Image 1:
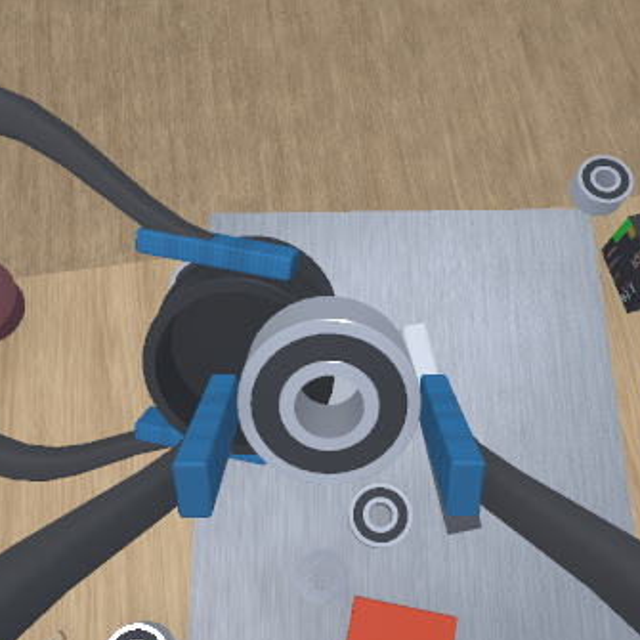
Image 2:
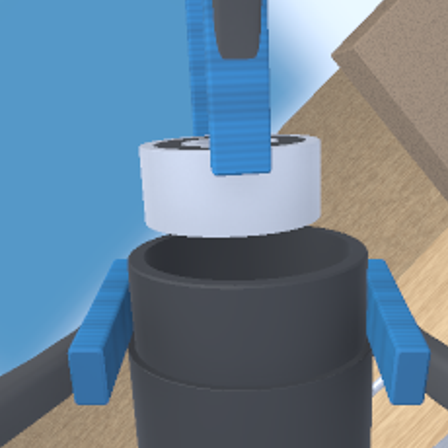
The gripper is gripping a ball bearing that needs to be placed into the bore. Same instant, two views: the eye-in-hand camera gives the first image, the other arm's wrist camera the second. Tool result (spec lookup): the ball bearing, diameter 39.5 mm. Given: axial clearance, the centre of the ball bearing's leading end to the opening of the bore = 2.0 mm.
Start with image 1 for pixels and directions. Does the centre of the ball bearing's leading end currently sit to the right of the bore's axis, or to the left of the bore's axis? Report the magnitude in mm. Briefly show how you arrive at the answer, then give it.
Leading end at [329, 376], bore at [238, 373]
Gap along the axis ≈ 2.0 mm
Pushed straight in, it lands at [329, 373]
Its miss has a component of 89.1 px to the right
Scale that way ≈ 4.16 px/mm
Offset = 89.1 / 4.16 = 21.4 mm
=> 21.4 mm right

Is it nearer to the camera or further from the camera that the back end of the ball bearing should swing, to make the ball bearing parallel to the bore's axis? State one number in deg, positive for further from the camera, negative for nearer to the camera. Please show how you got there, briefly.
Leading end at [329, 376]
10 mm back along its center line: [329, 394]
If it were straight, that would be at [329, 394]
The difference has a component of 0.0 px further from the camera
At about 4.07 px/mm, that's 0.0 / 4.07 = 0.0 mm
Its back end leans asin(0.0 / 10) = 0° that way
=> 0
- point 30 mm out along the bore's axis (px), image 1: [218, 432]
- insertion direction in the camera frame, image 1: [-0.01, -0.43, 0.90]
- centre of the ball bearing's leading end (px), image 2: [233, 216]
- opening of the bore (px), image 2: [247, 248]
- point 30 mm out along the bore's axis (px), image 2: [241, 88]
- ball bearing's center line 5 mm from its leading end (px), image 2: [232, 194]
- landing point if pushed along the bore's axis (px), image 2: [233, 225]

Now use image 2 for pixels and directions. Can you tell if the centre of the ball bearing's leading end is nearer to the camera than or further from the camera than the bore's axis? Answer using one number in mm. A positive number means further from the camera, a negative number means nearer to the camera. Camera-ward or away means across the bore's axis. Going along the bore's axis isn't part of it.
21.6

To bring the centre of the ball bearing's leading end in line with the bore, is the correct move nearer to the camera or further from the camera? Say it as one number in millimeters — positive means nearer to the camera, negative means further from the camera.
21.6
